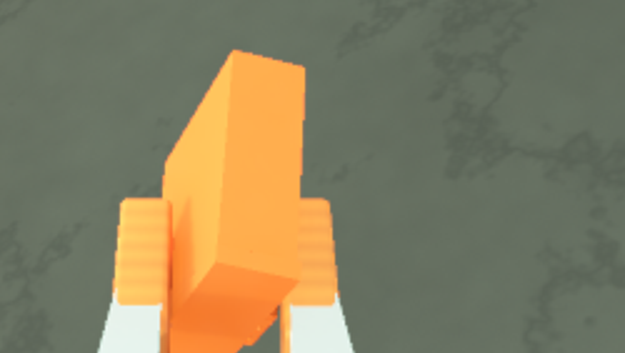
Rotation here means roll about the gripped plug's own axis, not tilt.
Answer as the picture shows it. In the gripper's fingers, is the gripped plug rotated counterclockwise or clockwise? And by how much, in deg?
clockwise, 18°
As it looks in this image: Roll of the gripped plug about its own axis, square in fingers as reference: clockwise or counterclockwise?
clockwise
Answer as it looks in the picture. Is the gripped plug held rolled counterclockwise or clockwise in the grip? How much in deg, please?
clockwise, 18°
